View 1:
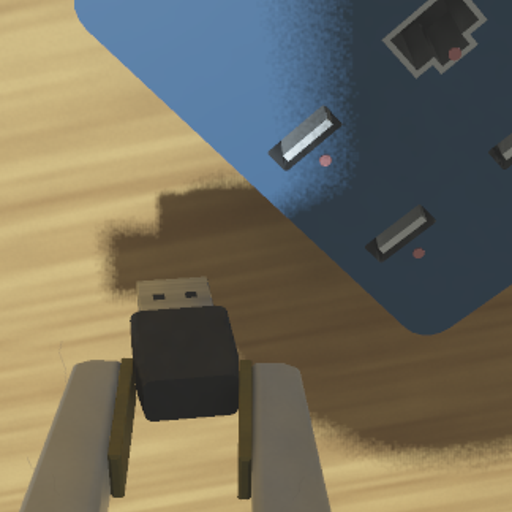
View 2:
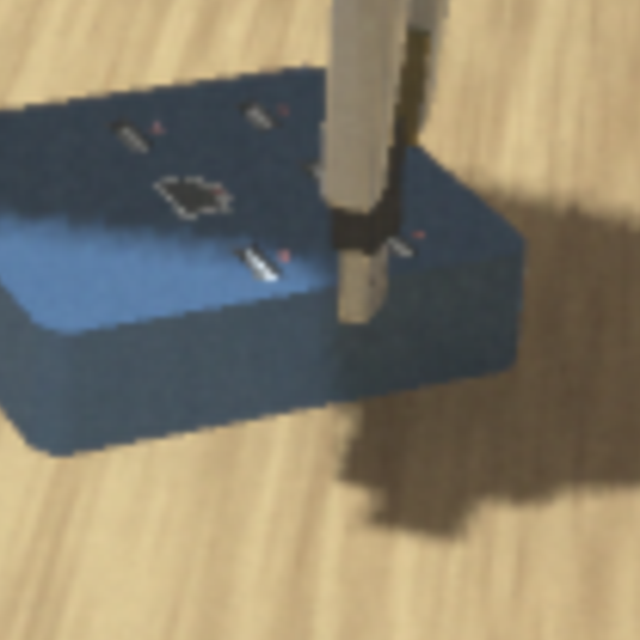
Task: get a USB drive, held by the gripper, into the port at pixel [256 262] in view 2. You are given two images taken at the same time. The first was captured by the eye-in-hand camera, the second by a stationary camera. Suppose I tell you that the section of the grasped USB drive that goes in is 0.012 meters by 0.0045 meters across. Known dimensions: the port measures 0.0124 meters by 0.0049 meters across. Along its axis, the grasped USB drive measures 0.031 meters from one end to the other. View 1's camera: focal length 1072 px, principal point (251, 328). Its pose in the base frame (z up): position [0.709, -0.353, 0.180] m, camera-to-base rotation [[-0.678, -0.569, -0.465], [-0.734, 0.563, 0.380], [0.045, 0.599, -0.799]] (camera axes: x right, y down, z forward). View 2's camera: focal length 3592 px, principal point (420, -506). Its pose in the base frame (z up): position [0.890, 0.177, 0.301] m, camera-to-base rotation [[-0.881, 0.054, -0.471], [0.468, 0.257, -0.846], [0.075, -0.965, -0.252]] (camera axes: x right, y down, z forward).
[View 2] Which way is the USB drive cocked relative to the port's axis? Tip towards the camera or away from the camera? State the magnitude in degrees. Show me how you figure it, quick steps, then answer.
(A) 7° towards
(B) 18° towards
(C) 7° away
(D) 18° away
If it were straight, the USB drive would be seen about 62° from end-on
It's seen about 69° from end-on
Its back end leans 69 - 62 = 7° away from the camera, so its tip points towards the camera
Final answer: A
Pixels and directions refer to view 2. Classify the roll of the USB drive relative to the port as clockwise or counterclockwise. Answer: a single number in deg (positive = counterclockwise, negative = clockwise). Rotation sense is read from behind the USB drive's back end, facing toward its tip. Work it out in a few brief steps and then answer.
Across its tip, its midline runs from (348, 308) to (375, 312)
Matched to the port, that would run from (349, 312) to (374, 308)
So it's rolled about 44° clockwise
Final answer: -44
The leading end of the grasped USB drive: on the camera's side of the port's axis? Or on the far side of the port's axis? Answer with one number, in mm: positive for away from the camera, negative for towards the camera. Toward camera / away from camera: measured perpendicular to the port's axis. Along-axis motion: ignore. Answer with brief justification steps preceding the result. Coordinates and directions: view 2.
View 2: tip at (362, 310), port at (256, 262)
View 1: tip at (172, 289), port at (304, 138)
Let g be the gap along the axis, d the offset away from view 2's camera, and s the offset to the right in view 2
s ≈ 17.7 mm
In view 2 it looks -6.4 mm out along the axis: 0.89 g + 0.45 d - 0.01 s = -6.4
In view 1 it looks -26.7 mm across the axis (right is positive): 1.0 d + 0.06 s = -26.7
Solving: g = 7.0 mm, d = -27.8 mm
Final answer: -27.8
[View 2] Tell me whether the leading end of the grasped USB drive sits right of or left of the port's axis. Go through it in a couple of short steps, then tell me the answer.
Tip at (362, 310), port at (256, 262)
Gap along the axis ≈ 7.1 mm
Pushed straight in, it lands at (358, 350)
Its miss has a component of 108.5 px right
Scale that way ≈ 6.12 px/mm
Offset = 108.5 / 6.12 = 17.7 mm
Final answer: Right
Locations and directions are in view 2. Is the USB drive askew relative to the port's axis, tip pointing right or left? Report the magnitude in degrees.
Right, 2°
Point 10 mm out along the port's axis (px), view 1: (310, 168)
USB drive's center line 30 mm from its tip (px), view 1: (191, 395)
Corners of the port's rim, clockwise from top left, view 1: (266, 153), (323, 104), (343, 124), (286, 172)
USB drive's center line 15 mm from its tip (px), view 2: (366, 220)
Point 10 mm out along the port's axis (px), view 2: (260, 208)
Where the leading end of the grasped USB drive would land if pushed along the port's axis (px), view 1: (172, 266)
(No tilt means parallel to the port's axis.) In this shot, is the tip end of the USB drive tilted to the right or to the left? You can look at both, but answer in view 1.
It's tilted to the left.
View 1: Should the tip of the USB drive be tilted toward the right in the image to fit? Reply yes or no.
yes
